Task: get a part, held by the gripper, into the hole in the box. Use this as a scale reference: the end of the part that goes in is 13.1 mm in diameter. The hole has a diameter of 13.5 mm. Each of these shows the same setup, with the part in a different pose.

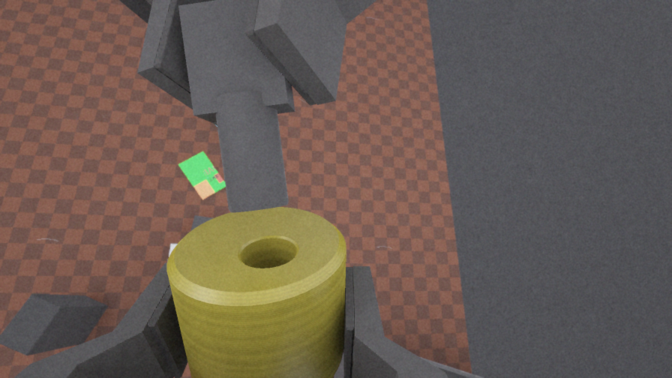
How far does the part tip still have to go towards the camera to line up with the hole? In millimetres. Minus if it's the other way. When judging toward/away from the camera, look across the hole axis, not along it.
-1.7

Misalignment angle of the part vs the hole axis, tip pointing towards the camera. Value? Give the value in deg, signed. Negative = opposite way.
+21.6

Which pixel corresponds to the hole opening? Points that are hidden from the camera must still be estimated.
(268, 250)

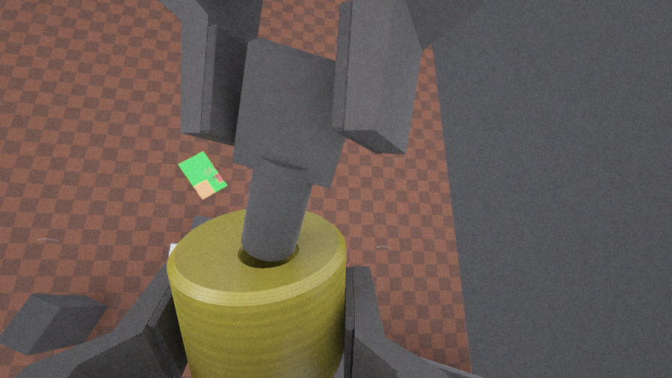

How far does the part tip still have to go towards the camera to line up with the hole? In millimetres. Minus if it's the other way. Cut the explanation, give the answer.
+0.1

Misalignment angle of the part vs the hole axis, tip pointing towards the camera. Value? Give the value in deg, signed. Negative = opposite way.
-10.2

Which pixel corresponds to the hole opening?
(268, 250)

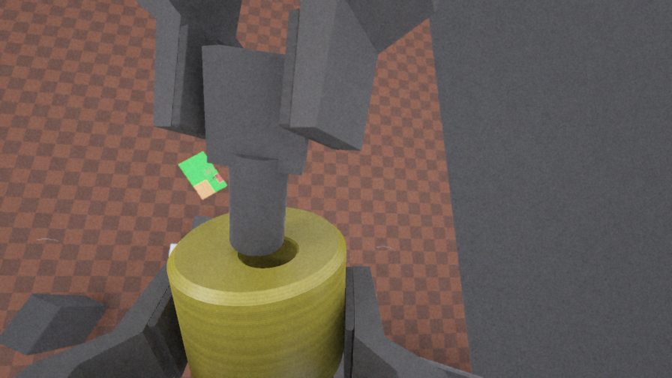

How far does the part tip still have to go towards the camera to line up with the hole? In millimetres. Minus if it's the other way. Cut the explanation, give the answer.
+3.6

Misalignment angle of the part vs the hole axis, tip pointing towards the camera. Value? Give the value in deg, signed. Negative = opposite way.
-4.9

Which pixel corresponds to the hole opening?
(268, 250)

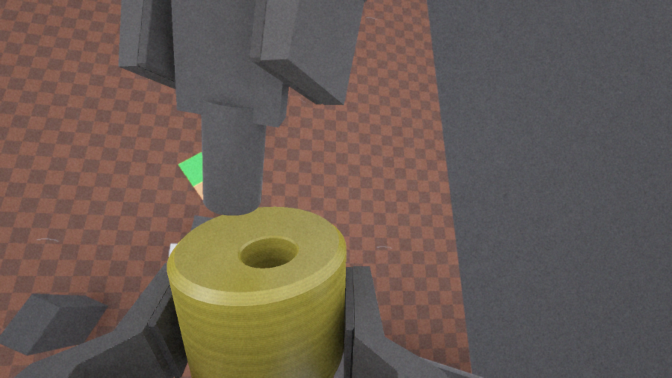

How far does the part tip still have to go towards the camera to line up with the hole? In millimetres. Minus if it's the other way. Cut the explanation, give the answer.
+5.0

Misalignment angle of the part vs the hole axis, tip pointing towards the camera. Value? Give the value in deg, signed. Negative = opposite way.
-6.1

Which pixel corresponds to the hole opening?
(268, 250)

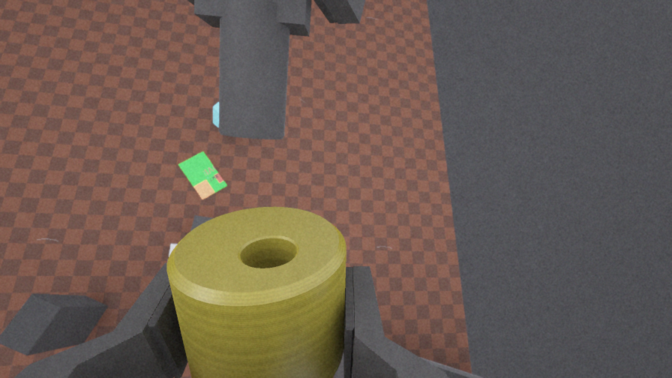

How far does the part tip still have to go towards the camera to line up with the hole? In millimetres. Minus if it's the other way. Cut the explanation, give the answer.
-0.7

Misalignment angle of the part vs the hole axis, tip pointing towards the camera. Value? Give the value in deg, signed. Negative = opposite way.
+8.9

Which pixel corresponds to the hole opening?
(268, 250)

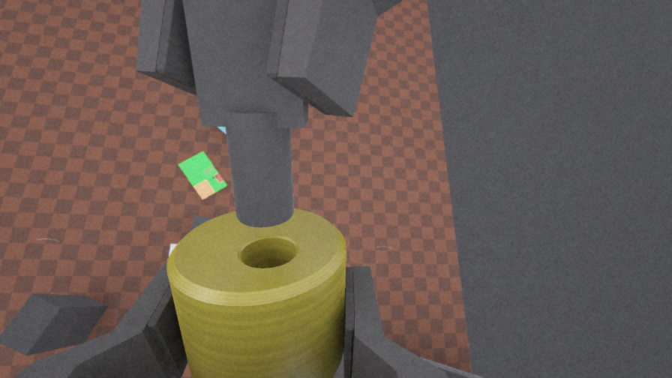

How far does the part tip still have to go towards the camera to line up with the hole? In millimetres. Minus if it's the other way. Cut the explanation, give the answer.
0.0

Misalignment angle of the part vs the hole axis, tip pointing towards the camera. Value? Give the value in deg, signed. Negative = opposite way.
0.0

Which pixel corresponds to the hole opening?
(268, 250)
